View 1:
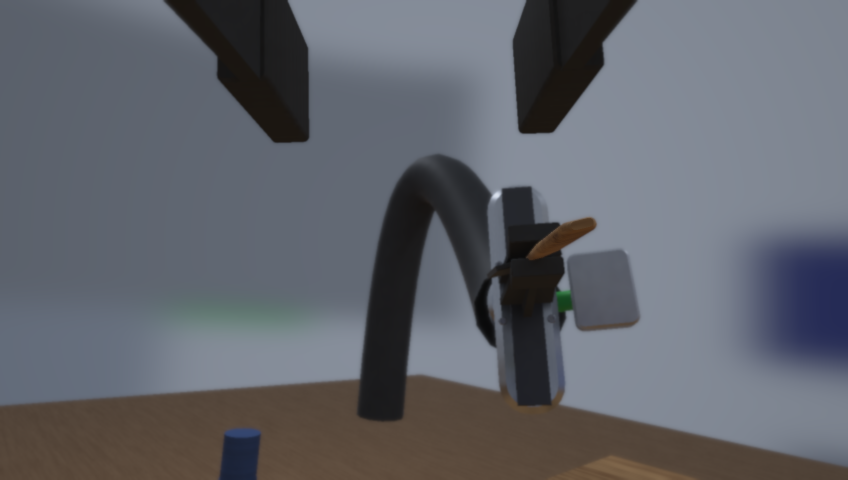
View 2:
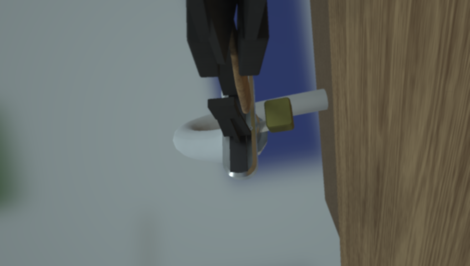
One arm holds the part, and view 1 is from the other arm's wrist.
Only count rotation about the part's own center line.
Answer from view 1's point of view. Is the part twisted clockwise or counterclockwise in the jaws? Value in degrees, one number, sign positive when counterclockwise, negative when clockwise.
12

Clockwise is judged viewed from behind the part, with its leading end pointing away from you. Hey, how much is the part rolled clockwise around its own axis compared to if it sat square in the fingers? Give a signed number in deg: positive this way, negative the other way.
12

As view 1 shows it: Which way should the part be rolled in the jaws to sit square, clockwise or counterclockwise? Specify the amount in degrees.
12° clockwise

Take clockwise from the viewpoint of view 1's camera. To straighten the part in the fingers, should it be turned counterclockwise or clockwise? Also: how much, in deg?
12° clockwise
